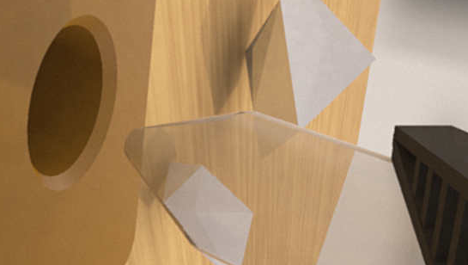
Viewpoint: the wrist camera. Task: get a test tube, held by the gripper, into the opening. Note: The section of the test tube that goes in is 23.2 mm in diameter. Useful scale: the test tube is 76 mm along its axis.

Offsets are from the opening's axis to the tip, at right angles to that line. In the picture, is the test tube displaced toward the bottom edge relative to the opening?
Yes

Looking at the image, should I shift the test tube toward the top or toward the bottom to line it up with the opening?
Shift it toward the top of the image.

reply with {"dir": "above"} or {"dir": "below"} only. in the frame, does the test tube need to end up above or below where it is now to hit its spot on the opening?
{"dir": "above"}

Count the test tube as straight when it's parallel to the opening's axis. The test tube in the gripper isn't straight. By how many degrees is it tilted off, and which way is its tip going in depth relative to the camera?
20°, tip away from the camera

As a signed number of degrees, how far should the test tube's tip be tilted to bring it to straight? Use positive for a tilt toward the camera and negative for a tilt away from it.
+20°

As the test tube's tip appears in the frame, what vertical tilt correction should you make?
Tip tilted down

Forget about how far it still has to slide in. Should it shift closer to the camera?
Yes
